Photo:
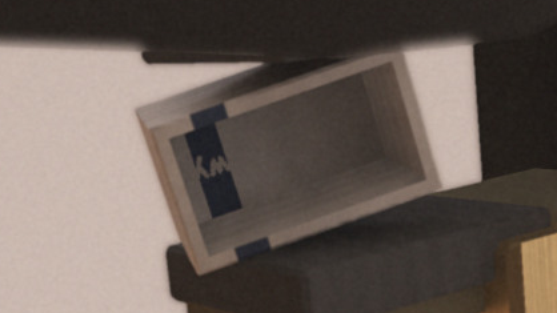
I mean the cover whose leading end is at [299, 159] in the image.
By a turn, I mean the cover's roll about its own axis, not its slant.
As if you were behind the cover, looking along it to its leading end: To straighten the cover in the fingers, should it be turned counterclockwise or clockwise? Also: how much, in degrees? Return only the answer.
12 degrees counterclockwise
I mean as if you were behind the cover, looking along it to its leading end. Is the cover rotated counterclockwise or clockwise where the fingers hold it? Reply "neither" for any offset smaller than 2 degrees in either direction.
Clockwise
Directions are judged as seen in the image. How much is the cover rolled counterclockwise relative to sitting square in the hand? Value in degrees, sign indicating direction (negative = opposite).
12
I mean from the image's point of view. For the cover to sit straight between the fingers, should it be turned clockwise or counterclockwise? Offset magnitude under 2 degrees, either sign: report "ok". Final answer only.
Clockwise
